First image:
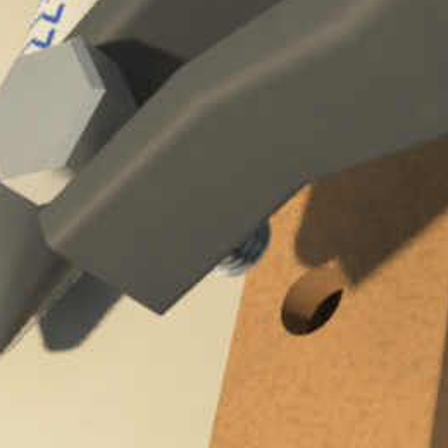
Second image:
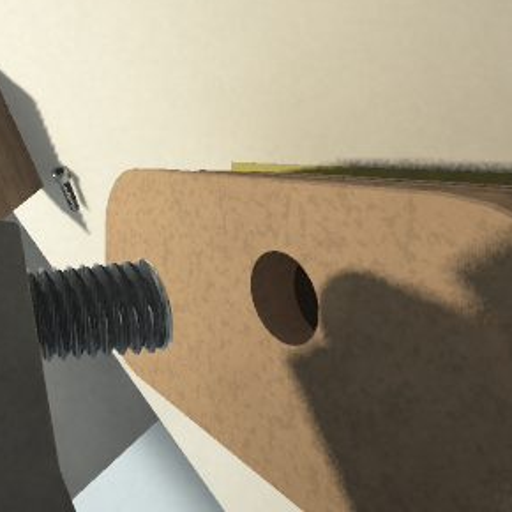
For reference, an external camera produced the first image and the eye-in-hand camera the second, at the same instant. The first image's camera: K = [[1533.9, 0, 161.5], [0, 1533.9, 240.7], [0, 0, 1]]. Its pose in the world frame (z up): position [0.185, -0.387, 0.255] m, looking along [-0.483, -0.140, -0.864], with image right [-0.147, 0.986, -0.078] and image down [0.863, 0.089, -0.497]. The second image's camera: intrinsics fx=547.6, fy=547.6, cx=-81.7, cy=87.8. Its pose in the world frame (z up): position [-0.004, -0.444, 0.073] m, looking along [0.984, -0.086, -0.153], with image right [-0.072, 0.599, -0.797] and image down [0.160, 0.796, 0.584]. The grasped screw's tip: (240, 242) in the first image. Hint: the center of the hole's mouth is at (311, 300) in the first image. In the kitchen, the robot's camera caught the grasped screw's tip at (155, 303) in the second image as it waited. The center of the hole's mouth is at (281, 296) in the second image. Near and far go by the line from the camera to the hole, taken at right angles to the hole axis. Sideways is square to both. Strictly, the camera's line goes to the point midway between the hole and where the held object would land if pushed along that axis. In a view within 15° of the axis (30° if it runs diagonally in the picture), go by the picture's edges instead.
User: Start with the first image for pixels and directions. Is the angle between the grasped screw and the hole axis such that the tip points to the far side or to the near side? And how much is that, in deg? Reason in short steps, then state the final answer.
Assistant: If it were straight, the grasped screw would be seen about 53° from end-on
It's seen about 42° from end-on
Its tail end leans 53 - 42 = 11° to the near side, so its tip points to the far side
So: far side, 11 deg
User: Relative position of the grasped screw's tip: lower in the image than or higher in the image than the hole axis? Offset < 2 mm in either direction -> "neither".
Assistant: neither
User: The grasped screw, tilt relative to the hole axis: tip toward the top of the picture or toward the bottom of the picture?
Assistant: up
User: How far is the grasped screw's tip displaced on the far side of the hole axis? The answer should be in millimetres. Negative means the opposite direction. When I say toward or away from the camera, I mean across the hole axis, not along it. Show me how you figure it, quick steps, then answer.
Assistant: The first image: tip at (240, 242), hole at (311, 300)
The second image: tip at (155, 303), hole at (281, 296)
Let g be the gap along the axis, d the offset away from the first image's camera, and s the offset downward in the first image
s ≈ -0.5 mm
In the first image it looks 13.8 mm out along the axis: 0.76 g + 0.65 d = 13.8
In the second image it looks 14.7 mm out along the axis: 0.78 g - 0.49 d + 0.38 s = 14.7
Solving: g = 18.7 mm, d = -0.6 mm
So: -0.6
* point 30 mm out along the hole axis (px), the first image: (187, 207)
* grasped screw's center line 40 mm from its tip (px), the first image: (73, 130)
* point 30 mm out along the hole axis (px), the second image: (74, 297)
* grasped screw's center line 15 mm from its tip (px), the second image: (44, 313)
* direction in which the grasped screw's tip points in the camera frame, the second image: [0.99, -0.11, -0.02]
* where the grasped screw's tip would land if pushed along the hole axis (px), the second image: (282, 302)
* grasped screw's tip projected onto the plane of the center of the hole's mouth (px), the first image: (315, 299)
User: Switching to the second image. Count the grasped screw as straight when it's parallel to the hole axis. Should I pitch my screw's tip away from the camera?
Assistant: Yes.
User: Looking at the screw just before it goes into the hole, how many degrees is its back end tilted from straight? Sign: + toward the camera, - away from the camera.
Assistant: -10°
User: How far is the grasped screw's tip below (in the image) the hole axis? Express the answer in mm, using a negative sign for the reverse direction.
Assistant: 0.8
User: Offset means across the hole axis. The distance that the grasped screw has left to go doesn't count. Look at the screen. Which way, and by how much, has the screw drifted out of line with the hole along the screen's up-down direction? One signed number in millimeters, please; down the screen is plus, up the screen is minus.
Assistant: +0.8 mm
